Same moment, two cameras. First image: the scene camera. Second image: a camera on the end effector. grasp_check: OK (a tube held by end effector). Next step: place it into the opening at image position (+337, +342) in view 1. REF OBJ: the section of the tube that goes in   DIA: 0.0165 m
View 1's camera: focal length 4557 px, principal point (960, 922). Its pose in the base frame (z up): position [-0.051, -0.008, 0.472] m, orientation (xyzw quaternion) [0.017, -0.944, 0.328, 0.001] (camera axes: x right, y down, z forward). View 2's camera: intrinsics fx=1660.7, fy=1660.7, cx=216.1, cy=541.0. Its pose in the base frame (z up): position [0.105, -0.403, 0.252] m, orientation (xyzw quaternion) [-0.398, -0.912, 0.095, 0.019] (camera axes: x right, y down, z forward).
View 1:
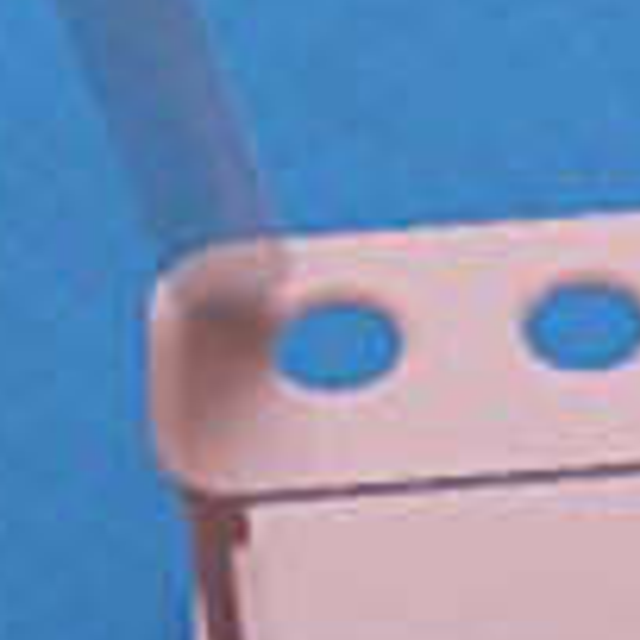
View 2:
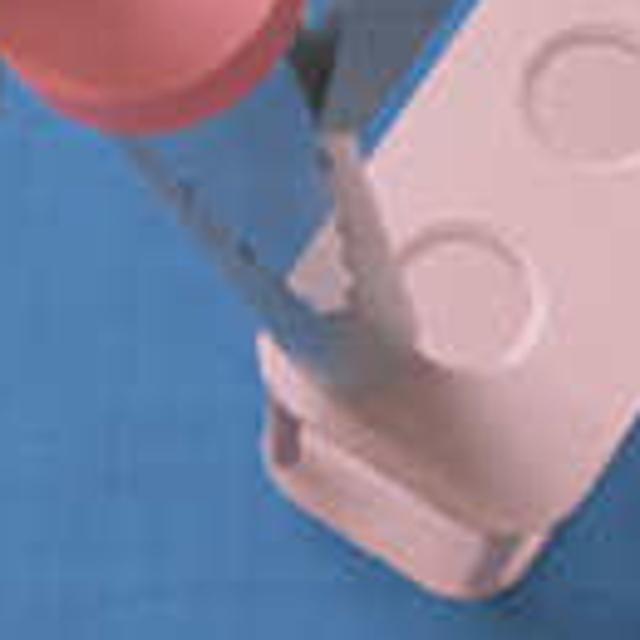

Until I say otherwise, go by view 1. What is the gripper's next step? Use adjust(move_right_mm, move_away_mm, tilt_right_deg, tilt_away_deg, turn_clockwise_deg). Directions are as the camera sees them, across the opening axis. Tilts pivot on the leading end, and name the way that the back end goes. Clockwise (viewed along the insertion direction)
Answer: adjust(12.1, -9.3, 10, -5, 0)
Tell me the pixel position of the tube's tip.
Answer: (234, 282)
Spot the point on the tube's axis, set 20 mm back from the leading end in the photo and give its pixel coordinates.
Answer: (189, 164)
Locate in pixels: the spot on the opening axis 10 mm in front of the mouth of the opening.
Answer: (329, 286)
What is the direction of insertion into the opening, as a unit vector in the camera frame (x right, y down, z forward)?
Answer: [-0.01, 0.62, 0.78]
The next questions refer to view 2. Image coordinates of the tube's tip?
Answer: (352, 335)
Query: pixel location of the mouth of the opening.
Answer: (463, 299)
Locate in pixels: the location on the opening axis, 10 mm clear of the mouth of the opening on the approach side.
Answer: (472, 272)
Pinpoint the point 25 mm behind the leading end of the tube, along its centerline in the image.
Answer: (325, 288)
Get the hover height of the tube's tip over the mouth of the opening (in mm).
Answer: 4 mm
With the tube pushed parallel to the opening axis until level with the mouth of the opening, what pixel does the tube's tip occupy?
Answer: (351, 345)
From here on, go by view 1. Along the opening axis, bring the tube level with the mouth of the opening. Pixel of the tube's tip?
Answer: (237, 304)
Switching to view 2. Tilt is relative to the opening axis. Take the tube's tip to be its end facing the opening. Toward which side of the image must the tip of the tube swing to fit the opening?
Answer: Left
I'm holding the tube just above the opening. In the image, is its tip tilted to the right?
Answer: Yes
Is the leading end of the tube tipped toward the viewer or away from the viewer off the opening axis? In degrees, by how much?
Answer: away, 8 deg
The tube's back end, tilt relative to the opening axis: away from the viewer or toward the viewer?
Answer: toward
